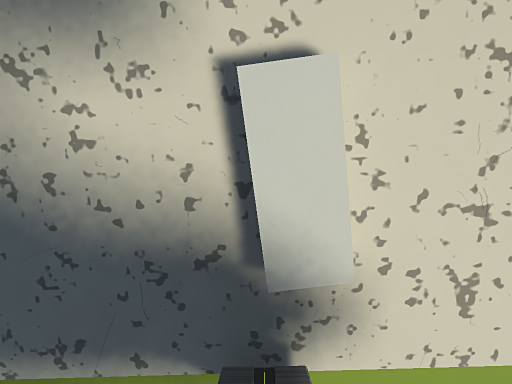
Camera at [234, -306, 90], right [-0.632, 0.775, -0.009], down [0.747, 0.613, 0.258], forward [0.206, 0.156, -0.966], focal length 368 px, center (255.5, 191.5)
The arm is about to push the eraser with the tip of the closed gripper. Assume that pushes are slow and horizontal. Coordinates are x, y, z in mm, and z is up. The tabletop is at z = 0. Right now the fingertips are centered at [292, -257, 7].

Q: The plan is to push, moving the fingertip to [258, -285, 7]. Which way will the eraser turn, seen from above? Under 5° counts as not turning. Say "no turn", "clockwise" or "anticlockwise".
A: clockwise

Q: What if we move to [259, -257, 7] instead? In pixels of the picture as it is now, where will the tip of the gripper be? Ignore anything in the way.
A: [348, 298]
